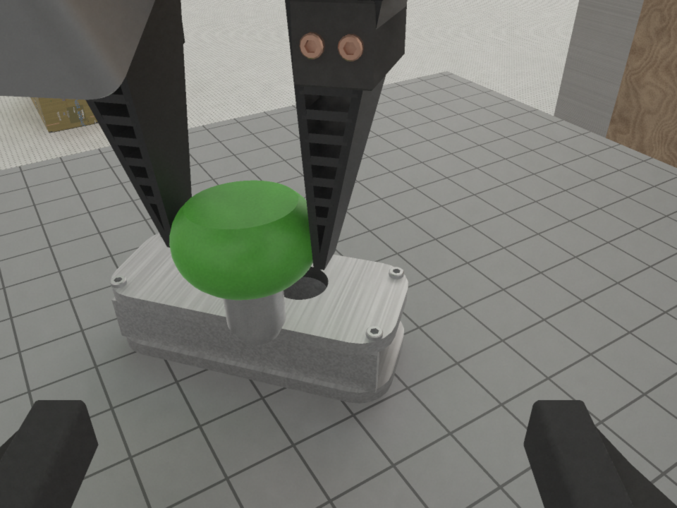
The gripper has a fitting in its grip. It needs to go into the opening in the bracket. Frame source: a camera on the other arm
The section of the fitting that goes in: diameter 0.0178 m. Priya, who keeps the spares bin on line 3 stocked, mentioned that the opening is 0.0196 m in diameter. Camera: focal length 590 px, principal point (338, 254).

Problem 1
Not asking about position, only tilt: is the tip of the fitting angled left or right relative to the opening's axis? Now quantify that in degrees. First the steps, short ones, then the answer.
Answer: Tip at (258, 331)
30 mm back along its center line: (247, 246)
If it were straight, that would be at (249, 251)
The difference has a component of 2.7 px left
At about 3.62 px/mm, that's 2.7 / 3.62 = 0.7 mm
Its rear end leans asin(0.7 / 30) = 1° that way, so its tip points right
Final answer: 1° right
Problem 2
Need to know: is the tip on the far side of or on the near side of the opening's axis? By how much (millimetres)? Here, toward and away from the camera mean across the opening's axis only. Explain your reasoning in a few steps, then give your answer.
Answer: Tip at (258, 331), opening at (300, 282)
Gap along the axis ≈ 4.0 mm
Pushed straight in, it lands at (259, 341)
Its miss has a component of 55.3 px to the near side
Scale that way ≈ 1.97 px/mm
Offset = 55.3 / 1.97 = 28.1 mm
Final answer: 28.1 mm to the near side
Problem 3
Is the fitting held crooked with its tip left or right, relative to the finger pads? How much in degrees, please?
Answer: 2° right
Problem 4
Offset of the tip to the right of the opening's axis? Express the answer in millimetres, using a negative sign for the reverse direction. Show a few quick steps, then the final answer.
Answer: Tip at (258, 331), opening at (300, 282)
Gap along the axis ≈ 4.0 mm
Pushed straight in, it lands at (259, 341)
Its miss has a component of 45.3 px left
Scale that way ≈ 3.04 px/mm
Offset = 45.3 / 3.04 = 14.9 mm
Final answer: -14.9
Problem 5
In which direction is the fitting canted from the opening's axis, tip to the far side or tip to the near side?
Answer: near side
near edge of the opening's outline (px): (302, 299)
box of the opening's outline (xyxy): [272, 265, 328, 299]
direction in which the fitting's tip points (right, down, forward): [0.04, 0.87, 0.50]
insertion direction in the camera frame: [0.00, 0.82, 0.58]
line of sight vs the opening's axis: 52°
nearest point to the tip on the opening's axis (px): (300, 272)
